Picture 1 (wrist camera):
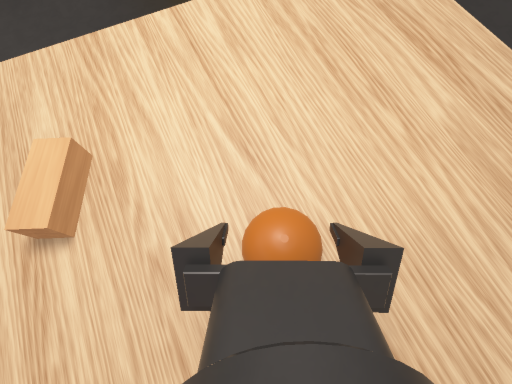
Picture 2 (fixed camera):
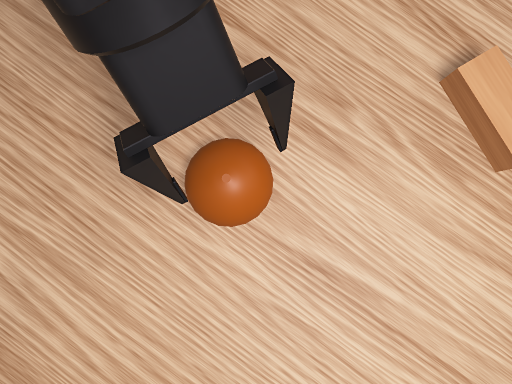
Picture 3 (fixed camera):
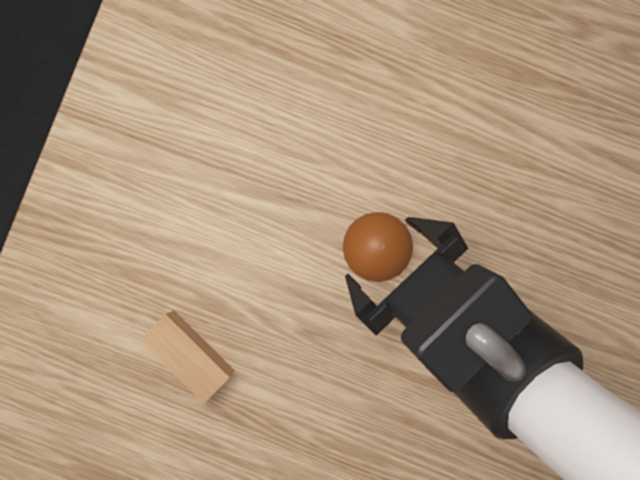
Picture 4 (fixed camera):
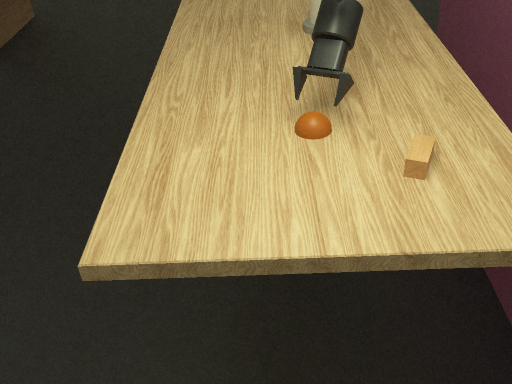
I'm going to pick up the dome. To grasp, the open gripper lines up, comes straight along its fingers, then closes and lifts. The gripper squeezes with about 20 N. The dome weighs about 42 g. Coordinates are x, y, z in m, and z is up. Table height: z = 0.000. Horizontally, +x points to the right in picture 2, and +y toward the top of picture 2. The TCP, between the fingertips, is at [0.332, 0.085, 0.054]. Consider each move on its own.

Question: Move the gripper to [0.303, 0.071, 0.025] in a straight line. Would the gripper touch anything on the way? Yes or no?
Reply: Yes

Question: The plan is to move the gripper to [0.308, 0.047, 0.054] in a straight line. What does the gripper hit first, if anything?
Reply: Nothing

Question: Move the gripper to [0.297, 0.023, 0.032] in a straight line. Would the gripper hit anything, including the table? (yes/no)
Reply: no
